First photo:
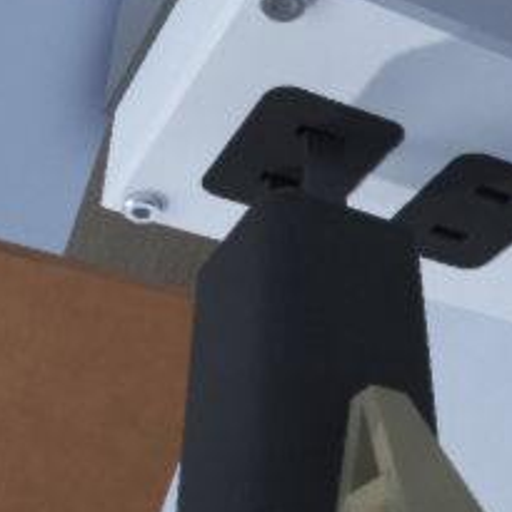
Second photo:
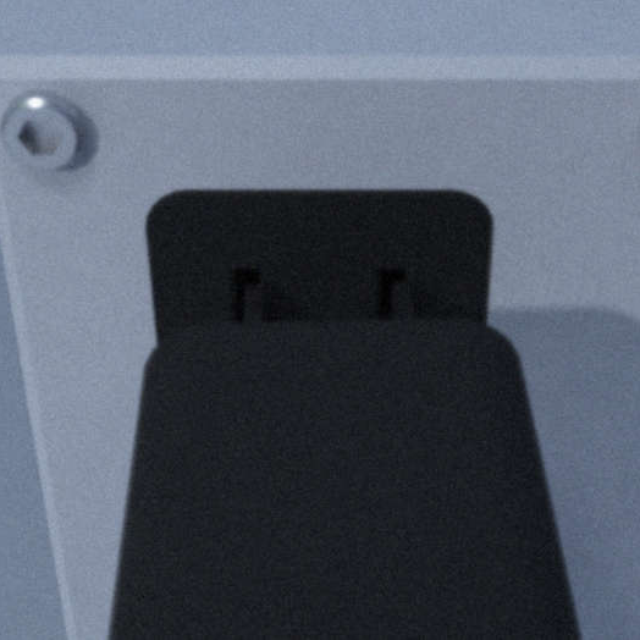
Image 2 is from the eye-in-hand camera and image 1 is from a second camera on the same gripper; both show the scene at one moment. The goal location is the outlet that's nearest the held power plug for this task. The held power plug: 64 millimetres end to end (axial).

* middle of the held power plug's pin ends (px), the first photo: x=303, y=161
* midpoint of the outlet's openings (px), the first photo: x=299, y=160
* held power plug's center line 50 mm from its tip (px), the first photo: x=304, y=470
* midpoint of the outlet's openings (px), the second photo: x=320, y=304
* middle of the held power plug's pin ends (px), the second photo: x=328, y=311
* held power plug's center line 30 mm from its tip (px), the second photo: x=337, y=551
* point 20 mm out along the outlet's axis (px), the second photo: x=316, y=457
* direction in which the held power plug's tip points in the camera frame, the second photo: [-0.03, -0.57, 0.82]
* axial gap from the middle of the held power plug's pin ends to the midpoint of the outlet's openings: 0.5 mm
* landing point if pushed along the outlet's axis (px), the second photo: x=328, y=308
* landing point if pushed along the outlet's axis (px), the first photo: x=303, y=158
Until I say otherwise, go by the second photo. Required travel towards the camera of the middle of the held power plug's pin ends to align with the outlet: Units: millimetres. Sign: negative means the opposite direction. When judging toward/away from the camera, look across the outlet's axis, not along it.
0.4
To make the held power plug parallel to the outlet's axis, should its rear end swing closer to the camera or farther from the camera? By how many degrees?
farther, 2 degrees
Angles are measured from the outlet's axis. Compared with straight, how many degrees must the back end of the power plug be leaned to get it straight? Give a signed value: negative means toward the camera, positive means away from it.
+2°
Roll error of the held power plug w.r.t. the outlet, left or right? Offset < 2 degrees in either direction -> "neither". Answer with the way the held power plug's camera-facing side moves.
neither
